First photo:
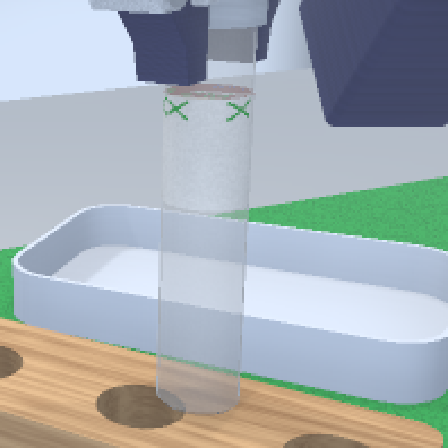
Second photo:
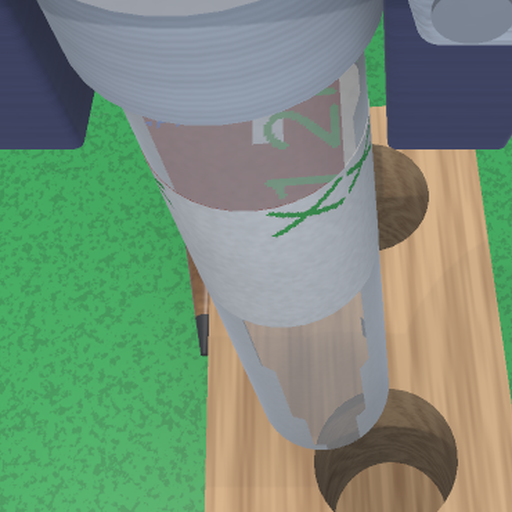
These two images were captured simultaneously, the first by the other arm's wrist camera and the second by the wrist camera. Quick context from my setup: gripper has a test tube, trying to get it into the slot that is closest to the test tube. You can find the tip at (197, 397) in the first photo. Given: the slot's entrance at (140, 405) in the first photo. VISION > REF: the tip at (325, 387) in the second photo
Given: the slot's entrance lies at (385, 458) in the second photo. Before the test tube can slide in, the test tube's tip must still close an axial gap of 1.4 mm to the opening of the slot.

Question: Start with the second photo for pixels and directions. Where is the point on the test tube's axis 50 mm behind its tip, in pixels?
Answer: (284, 231)
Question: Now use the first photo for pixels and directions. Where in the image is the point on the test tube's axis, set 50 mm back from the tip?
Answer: (204, 188)
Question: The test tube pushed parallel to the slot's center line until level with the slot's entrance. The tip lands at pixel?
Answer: (196, 402)
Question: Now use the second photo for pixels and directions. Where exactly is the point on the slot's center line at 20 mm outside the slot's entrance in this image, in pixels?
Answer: (382, 417)
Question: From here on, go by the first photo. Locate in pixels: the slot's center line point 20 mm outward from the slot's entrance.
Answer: (142, 325)
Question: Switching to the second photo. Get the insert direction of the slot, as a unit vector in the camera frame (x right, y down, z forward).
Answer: [0.00, 0.51, 0.86]
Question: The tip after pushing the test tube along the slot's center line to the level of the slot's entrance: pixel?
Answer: (326, 390)
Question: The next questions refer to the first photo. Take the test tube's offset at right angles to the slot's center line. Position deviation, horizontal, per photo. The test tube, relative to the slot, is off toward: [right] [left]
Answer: Right
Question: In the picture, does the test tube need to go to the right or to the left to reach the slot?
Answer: It needs to go to the left.
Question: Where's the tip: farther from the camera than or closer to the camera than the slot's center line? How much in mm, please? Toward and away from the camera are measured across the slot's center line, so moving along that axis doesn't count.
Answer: farther, 3.7 mm
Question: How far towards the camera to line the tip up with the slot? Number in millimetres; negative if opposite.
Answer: 3.7
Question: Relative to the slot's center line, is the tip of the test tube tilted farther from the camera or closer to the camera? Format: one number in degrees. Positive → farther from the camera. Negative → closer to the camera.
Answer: 0
